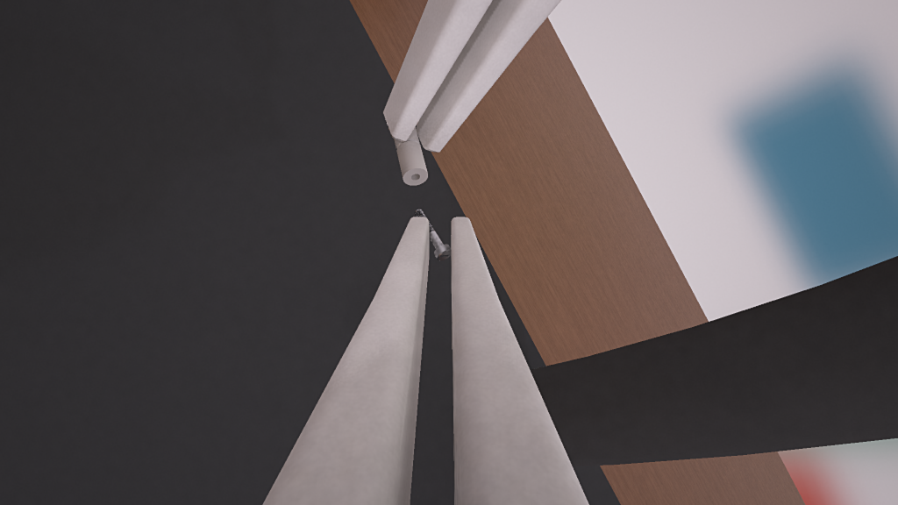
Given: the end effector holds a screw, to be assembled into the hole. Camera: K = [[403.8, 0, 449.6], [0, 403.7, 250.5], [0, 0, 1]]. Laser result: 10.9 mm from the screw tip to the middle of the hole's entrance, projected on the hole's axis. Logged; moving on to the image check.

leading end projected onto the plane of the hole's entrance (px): [412, 187]
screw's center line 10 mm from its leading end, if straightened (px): [423, 235]
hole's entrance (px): [415, 177]
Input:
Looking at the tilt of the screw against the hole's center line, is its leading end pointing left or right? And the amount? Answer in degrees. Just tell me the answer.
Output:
16 degrees left
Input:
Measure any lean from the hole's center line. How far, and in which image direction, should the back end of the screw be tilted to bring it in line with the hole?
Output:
16° to the left
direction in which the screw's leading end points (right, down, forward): [-0.48, -0.76, 0.43]
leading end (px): [418, 211]
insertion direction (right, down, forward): [-0.23, -0.84, 0.49]
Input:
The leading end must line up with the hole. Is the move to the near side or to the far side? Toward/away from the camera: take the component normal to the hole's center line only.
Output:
near side
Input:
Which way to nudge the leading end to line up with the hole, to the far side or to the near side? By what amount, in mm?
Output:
5 mm to the near side
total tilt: 16 degrees
